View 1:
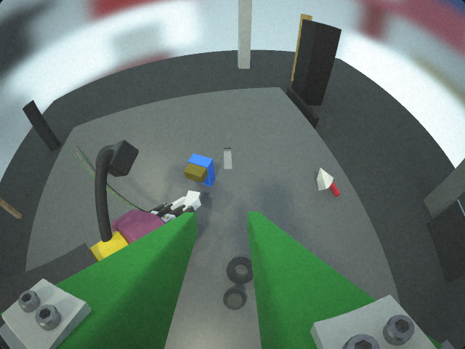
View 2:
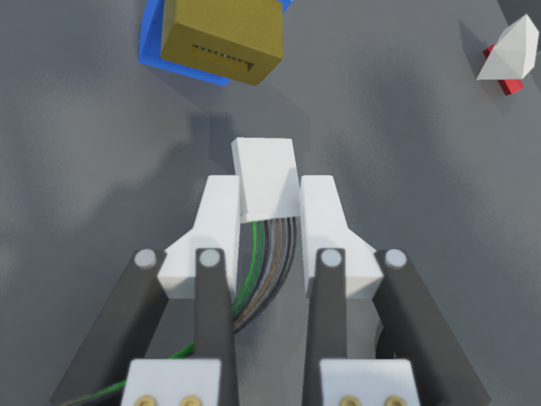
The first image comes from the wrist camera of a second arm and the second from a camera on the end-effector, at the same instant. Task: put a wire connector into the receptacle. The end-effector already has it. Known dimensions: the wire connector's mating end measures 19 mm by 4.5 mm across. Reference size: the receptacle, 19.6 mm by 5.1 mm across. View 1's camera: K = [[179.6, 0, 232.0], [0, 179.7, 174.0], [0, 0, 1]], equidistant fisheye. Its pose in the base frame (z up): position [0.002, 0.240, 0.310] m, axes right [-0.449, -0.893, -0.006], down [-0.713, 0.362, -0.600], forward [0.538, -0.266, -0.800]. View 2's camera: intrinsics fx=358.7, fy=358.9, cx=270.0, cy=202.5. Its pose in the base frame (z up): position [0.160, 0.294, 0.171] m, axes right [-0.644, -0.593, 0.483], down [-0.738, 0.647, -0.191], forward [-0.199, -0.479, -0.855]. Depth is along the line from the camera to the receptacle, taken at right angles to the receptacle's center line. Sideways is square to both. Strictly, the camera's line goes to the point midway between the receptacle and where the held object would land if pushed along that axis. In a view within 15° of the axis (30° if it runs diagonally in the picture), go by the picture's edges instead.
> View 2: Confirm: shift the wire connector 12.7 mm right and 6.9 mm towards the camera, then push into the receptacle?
Not yet. That move goes the wrong way. Swing the wire connector's rear end 9 deg left and 4 deg towards the camera, pivoting on its leading end. Shift the wire connector 12.7 mm left and 6.9 mm towards the camera. Then slide it straight in.
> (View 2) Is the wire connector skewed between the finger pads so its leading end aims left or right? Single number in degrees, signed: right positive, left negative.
-9
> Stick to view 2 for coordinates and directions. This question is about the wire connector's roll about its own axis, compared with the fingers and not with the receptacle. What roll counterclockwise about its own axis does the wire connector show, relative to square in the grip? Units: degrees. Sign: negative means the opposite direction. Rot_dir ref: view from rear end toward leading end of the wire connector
-29
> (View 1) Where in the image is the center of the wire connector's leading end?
(194, 191)
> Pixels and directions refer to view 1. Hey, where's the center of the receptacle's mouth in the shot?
(193, 177)
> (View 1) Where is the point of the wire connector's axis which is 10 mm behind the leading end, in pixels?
(192, 197)
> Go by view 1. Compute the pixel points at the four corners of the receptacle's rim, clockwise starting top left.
(187, 174), (198, 178), (198, 180), (188, 176)
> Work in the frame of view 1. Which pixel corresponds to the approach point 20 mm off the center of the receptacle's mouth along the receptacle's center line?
(187, 187)
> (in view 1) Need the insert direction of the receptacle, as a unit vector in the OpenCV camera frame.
[0.35, -0.75, 0.56]
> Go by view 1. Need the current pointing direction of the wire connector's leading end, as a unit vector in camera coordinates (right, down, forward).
[0.18, -0.79, 0.59]
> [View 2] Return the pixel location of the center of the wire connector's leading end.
(261, 140)
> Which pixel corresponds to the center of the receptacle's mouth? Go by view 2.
(221, 59)
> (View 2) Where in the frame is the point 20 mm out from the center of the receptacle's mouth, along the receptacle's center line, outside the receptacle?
(219, 120)
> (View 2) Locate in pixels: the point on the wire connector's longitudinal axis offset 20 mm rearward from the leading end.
(271, 203)
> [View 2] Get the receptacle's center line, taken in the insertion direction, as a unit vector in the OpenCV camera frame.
[0.00, -0.98, 0.22]
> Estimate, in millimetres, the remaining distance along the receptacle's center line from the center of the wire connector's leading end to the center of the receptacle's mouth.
22.8 mm
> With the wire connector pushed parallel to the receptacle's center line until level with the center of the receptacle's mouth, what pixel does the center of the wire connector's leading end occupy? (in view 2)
(262, 74)
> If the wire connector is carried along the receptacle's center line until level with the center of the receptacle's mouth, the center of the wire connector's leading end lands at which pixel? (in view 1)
(201, 180)
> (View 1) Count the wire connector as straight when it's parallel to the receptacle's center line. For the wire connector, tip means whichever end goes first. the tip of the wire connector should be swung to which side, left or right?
right
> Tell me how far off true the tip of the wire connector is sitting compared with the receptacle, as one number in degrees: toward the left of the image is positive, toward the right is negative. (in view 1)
9°
